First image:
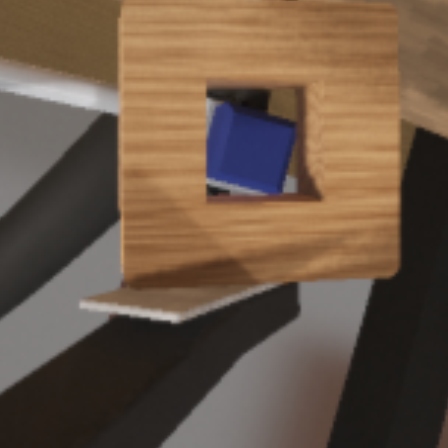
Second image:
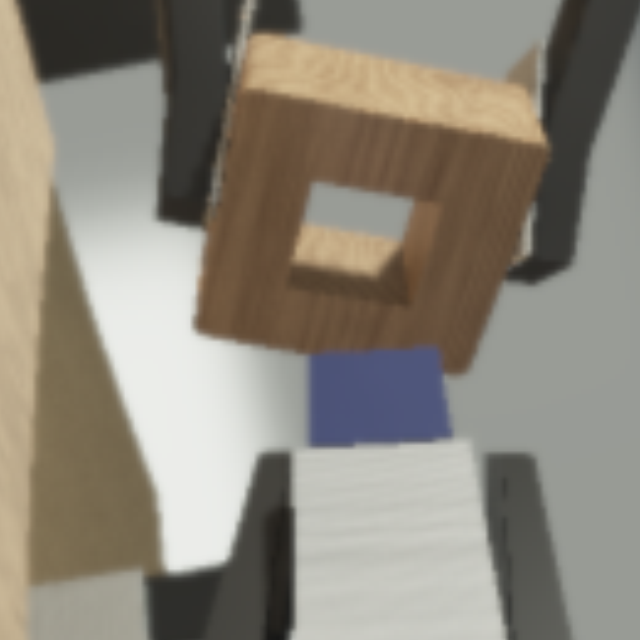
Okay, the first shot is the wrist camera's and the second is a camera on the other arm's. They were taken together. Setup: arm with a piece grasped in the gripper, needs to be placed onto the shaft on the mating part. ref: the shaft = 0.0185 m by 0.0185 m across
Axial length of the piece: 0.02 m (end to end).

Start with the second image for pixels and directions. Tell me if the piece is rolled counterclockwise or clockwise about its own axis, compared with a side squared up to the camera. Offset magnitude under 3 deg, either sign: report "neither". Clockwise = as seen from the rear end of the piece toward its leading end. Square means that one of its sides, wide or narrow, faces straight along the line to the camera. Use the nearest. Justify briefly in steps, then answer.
Across its leading end, its midline runs from (212, 220) to (508, 270)
Square to the camera, that would run from (212, 257) to (514, 234)
So it's rolled about 17° counterclockwise
Final answer: Counterclockwise
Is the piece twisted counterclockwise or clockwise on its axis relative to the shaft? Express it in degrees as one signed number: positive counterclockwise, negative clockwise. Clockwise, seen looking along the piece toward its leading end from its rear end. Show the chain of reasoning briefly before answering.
Across its leading end, its midline runs from (212, 220) to (508, 270)
Matched to the shaft, that would run from (211, 253) to (514, 238)
So it's rolled about 15° counterclockwise
Final answer: 15
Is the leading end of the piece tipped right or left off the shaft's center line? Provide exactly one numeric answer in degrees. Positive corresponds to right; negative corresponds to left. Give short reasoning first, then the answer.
Leading end at (363, 247)
10 mm back along its center line: (360, 213)
If it were straight, that would be at (360, 213)
The difference has a component of 0.0 px right
At about 5.92 px/mm, that's 0.0 / 5.92 = 0.0 mm
Its rear end leans asin(0.0 / 10) = 0° that way
Final answer: 0
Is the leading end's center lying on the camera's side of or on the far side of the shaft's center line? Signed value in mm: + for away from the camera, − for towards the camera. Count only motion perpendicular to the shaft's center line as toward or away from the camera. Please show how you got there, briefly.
The second image: leading end at (363, 247), shaft at (374, 388)
The first image: leading end at (244, 141), shaft at (255, 150)
Let g be the gap along the axis, d the offset away from the second image's camera, and s the offset to the right in the second image
s ≈ 0.2 mm
In the second image it looks 23.0 mm out along the axis: 0.68 g - 0.73 d = 23.0
In the first image it looks -2.3 mm out along the axis: 0.21 g + 0.95 d - 0.23 s = -2.3
Solving: g = 25.3 mm, d = -8.0 mm
Final answer: -8.0
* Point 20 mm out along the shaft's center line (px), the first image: (275, 151)
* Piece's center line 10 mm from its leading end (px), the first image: (255, 141)
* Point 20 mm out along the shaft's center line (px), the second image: (367, 305)
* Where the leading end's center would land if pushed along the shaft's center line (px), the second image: (372, 348)
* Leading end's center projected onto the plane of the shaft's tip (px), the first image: (223, 141)
